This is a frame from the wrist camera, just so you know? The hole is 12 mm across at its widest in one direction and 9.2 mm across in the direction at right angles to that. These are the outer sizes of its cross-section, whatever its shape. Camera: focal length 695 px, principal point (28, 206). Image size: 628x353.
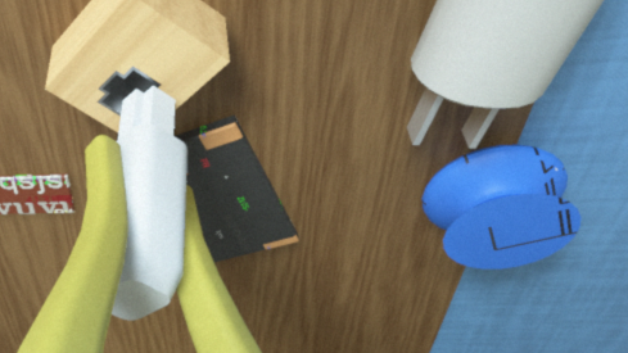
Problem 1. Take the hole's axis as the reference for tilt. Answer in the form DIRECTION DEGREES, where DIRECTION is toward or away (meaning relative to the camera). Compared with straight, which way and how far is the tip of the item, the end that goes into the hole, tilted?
toward 4

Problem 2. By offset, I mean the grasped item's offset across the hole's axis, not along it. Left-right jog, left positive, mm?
4.5 mm

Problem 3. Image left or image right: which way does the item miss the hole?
Image right

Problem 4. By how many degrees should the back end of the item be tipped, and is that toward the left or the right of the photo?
2°, toward the right.

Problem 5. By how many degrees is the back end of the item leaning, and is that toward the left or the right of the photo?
2°, toward the left.

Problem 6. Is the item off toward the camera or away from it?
away
